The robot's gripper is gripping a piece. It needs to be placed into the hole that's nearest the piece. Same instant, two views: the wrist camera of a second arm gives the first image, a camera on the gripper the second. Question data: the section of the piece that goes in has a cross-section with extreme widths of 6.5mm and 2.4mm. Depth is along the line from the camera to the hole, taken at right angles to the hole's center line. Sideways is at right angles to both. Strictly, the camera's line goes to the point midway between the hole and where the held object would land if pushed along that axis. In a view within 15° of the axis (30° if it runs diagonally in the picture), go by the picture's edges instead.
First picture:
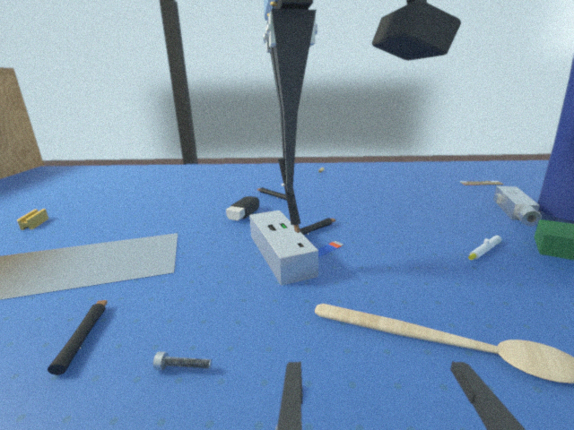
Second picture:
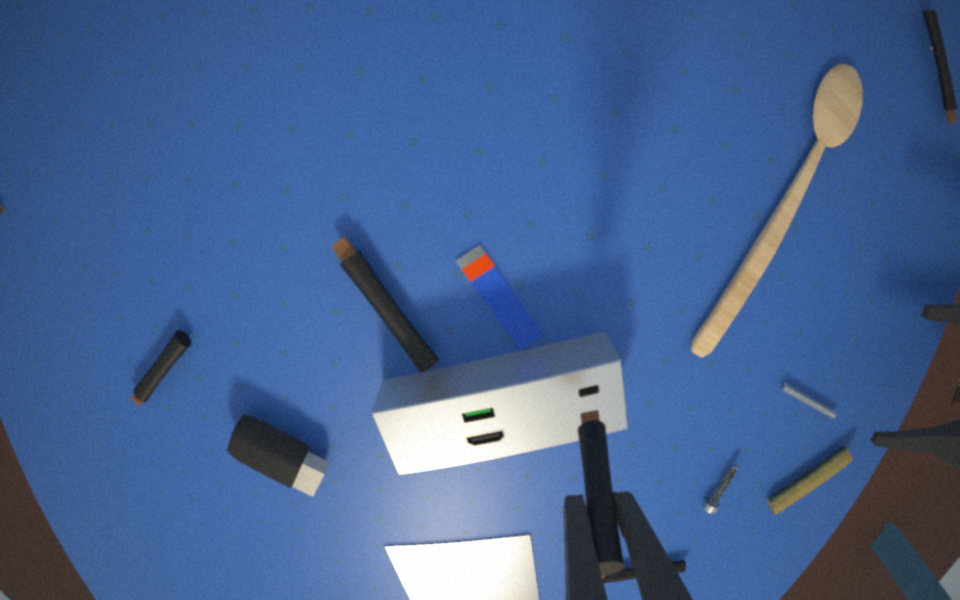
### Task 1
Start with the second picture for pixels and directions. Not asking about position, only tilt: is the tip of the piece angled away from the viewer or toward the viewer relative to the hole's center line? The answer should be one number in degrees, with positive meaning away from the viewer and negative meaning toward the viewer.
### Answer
-6
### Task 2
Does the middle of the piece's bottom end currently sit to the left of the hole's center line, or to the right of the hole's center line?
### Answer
left
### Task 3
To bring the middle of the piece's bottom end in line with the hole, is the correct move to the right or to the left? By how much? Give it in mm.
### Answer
2.6 mm right
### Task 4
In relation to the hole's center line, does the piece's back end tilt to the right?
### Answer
no
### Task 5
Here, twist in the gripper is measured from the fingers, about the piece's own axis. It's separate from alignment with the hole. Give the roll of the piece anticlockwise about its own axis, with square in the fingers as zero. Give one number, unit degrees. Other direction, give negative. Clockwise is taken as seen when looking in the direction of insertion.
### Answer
17
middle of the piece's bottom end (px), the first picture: [297, 231]
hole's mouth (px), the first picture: [300, 245]
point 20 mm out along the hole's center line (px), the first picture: [300, 222]
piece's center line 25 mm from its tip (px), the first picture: [291, 202]
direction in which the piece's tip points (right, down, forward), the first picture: [0.19, 0.93, 0.30]
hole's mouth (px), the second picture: [588, 391]
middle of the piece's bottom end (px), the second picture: [589, 413]
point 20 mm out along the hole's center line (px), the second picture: [601, 422]
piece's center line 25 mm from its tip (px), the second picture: [596, 468]
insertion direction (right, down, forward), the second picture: [0.00, -0.35, 0.94]
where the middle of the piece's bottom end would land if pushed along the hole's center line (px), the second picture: [583, 396]
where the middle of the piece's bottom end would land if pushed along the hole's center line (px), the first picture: [297, 244]
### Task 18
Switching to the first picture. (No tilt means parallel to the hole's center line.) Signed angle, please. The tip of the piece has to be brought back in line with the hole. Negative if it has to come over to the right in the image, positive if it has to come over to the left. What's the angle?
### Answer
10°
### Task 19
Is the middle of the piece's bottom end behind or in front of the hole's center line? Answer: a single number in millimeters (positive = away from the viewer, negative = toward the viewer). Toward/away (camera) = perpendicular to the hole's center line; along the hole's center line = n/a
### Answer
1.6
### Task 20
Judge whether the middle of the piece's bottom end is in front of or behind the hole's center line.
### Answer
behind
